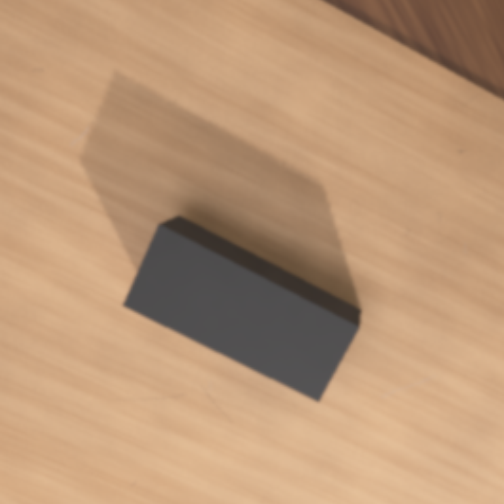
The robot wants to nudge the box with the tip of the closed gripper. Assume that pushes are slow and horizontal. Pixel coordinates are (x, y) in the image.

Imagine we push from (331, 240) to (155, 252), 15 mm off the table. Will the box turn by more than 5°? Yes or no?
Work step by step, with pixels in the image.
In the image, it goes mostly left.
The center of mass is at (248, 307).
The push's line passes above the center of mass.
Pushing left, above the center of mass, turns it counterclockwise.
Answer: Yes
